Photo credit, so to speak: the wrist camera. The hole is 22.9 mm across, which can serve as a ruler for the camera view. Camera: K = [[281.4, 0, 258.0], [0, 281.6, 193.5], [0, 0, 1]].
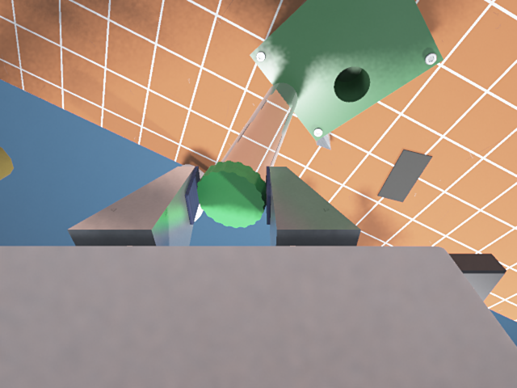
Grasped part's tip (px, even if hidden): (282, 98)
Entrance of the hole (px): (351, 85)
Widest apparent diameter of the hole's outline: 39 px
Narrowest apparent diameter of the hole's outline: 33 px
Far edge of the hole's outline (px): (349, 102)
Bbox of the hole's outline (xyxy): [333, 66, 370, 102]
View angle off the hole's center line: 16.6°
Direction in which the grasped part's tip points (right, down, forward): [0.24, -0.59, 0.77]
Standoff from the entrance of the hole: 9.9 mm
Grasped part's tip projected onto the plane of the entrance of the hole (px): (283, 93)
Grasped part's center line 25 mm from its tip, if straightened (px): (277, 111)
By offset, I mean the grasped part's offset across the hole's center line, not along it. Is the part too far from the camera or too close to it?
Too far from the camera, by 6.5 mm.
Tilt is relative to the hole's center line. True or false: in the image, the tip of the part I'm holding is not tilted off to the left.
True
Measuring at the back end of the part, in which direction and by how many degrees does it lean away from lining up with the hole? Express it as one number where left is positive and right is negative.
+2.9°
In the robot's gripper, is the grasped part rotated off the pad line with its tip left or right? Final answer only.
Right
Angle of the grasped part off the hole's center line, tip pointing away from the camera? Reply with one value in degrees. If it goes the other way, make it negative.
-0.7
